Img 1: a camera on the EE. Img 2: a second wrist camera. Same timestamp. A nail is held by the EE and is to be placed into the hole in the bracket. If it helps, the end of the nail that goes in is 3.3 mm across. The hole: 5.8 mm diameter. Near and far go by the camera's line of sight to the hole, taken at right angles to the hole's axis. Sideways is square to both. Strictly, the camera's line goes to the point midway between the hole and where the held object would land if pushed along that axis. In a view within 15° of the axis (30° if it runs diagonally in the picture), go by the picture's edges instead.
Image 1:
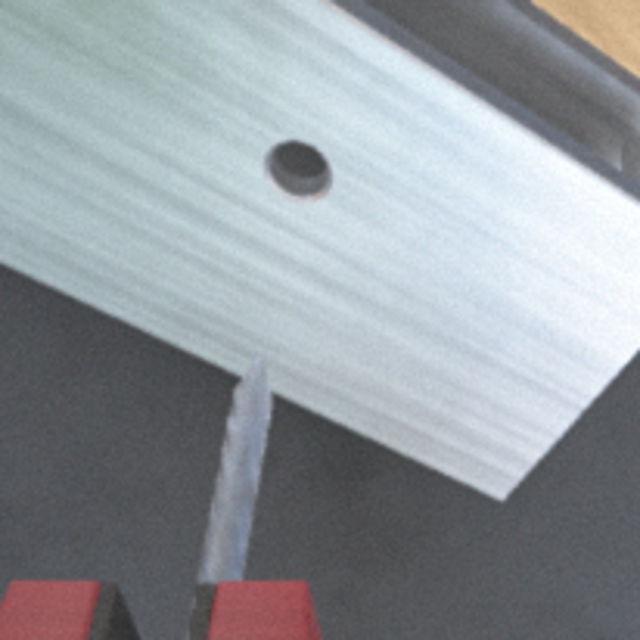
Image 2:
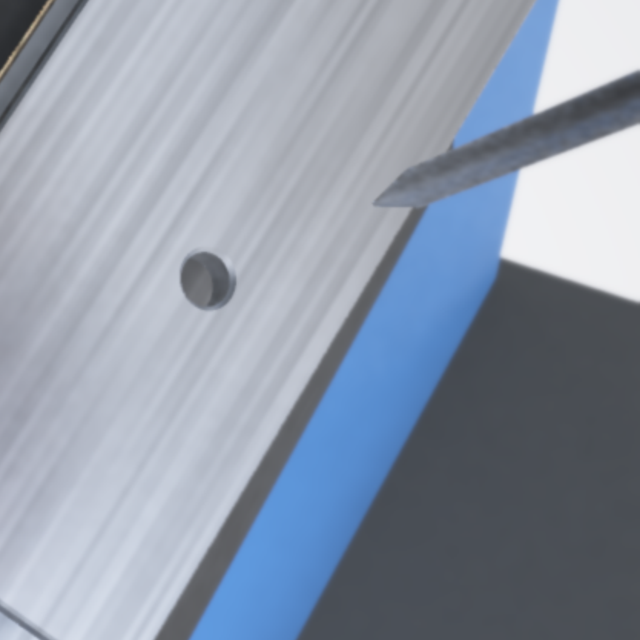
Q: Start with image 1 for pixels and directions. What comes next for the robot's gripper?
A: It's lined up and straight, so push it straight in.
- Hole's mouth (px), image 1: [298, 172]
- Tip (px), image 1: [260, 359]
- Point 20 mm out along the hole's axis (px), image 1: [274, 303]
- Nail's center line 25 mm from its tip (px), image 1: [220, 576]
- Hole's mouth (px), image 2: [208, 278]
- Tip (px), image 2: [374, 203]
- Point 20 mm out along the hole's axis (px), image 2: [330, 231]
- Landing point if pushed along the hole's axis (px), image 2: [202, 272]
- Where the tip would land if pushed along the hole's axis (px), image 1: [293, 179]
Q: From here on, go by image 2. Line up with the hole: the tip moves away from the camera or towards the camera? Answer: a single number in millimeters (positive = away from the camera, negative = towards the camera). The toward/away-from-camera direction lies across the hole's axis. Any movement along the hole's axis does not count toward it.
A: 0
